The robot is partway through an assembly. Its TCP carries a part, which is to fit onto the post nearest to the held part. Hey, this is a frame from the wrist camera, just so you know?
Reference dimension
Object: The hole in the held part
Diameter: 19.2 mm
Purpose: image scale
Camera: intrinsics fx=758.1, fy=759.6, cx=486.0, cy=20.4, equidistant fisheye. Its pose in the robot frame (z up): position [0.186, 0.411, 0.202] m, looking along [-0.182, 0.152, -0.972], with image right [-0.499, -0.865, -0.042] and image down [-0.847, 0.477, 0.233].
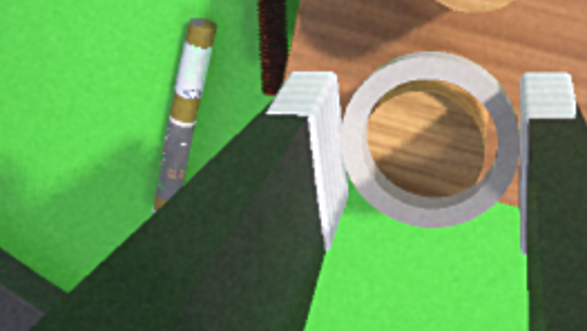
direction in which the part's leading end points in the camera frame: [0.02, -0.16, 0.99]
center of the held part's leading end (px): (432, 136)
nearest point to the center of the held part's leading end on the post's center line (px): (420, 157)

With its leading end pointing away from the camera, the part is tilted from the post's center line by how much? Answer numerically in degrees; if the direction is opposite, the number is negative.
0
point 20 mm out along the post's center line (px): (404, 205)
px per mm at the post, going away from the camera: 6.3
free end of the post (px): (421, 152)

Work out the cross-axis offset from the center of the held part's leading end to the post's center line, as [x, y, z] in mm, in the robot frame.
[-1.9, 3.1, 0.3]

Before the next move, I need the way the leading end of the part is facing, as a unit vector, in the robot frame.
[-0.05, 0.05, -1.00]
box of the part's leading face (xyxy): [346, 51, 518, 215]
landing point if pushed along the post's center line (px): (433, 132)

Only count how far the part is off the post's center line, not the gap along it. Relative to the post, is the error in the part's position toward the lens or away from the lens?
Toward the lens
